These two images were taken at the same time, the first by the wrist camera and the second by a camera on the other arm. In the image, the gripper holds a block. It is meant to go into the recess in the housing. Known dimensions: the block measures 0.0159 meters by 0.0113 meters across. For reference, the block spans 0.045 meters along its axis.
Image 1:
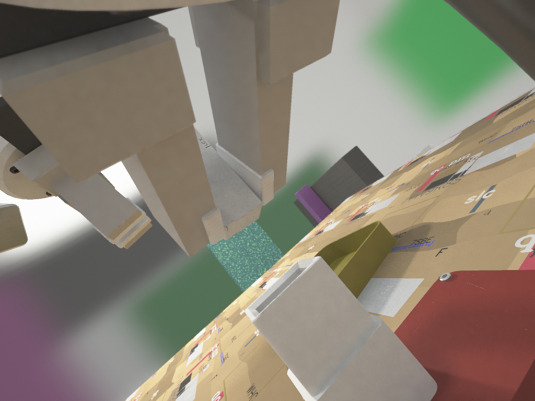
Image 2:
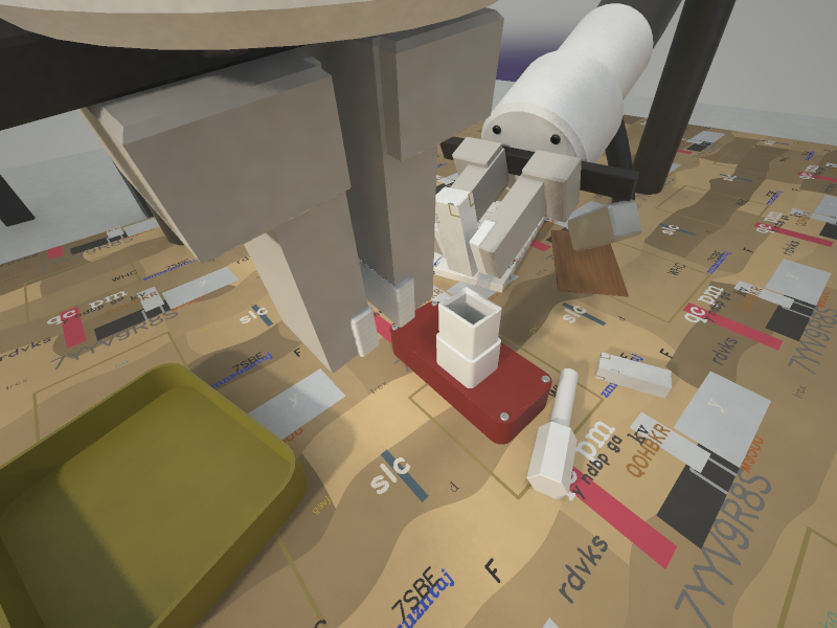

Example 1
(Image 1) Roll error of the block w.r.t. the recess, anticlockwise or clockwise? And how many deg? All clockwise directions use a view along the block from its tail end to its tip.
anticlockwise, 8 deg

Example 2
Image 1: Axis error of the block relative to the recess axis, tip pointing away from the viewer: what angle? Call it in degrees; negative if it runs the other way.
-14

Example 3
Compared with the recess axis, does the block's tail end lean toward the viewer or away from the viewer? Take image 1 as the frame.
away
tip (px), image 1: (244, 222)
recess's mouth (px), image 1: (279, 285)
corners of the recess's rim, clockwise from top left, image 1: (251, 305), (295, 264), (310, 262), (259, 312)
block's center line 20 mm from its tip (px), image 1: (211, 184)
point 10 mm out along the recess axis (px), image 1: (261, 262)
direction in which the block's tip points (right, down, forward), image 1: [0.64, 0.70, -0.31]
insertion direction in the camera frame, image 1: [0.64, 0.76, -0.08]
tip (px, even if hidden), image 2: (466, 267)
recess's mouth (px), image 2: (469, 305)
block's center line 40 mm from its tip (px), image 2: (452, 204)
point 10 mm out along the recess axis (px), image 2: (470, 292)
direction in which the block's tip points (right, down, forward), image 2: [0.25, 0.64, 0.72]
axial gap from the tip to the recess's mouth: 24.6 mm
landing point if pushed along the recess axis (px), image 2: (465, 301)
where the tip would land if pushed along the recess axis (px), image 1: (289, 276)

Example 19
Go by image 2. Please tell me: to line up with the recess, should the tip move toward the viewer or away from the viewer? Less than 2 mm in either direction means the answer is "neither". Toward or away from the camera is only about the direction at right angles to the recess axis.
toward

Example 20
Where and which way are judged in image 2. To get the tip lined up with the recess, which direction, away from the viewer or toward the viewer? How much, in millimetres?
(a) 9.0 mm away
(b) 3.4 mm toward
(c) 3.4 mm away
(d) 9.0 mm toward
b
